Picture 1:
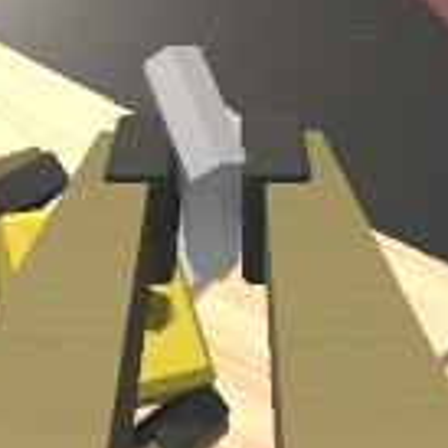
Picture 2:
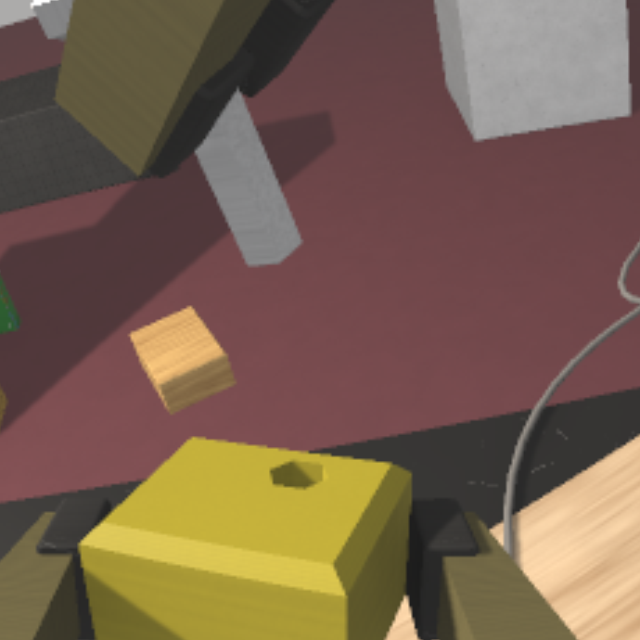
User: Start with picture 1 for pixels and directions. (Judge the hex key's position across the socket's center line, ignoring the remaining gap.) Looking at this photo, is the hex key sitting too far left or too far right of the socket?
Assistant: It's sitting too far left.

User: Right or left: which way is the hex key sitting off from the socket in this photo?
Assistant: left

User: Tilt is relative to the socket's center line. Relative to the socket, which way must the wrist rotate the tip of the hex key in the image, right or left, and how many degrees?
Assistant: Left, 27 degrees

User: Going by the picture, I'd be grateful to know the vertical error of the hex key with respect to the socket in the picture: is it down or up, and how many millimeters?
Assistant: Down, 1.4 mm

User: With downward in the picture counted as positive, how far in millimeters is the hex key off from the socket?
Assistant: +1.4 mm
